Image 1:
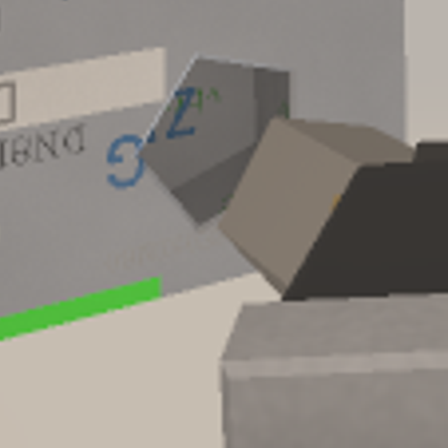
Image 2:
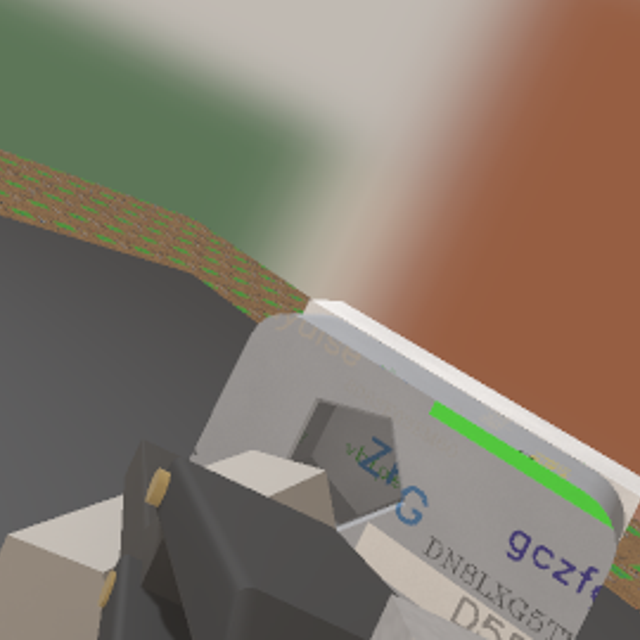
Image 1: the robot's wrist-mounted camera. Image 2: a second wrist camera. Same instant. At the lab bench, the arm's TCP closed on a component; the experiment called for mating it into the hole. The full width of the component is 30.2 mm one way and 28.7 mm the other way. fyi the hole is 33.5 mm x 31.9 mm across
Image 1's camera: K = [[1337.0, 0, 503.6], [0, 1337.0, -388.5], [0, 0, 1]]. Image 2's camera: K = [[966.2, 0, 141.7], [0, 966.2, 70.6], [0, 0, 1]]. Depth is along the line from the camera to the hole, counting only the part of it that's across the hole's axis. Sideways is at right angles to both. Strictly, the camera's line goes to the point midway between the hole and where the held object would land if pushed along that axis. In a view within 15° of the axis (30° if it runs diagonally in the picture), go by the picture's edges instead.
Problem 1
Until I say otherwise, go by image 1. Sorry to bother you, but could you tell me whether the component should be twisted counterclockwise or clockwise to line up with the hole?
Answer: Clockwise
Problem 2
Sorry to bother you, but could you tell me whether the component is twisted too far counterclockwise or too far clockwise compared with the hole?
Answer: Counterclockwise
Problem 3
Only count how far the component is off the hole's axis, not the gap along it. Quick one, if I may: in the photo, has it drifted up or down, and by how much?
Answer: Up, 4.7 mm
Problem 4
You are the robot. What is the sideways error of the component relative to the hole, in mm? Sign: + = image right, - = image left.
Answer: -3.5 mm
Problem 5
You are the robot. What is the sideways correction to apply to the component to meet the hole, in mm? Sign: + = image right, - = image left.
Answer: +3.5 mm
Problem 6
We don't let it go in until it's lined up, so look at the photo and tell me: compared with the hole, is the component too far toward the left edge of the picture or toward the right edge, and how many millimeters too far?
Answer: Toward the left edge, 3.5 mm
